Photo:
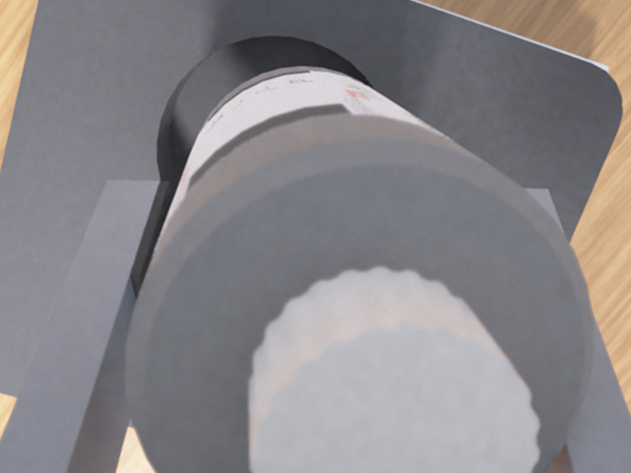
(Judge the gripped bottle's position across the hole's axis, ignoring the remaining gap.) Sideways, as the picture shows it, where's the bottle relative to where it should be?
Too far right
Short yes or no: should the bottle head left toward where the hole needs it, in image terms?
Yes
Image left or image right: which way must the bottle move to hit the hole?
Image left
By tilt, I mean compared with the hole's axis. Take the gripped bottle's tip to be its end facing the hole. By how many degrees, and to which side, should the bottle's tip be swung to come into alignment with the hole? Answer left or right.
5 degrees, right
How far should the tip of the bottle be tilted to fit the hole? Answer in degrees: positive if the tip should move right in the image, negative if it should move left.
+5°
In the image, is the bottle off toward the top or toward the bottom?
Bottom
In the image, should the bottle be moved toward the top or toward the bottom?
Top
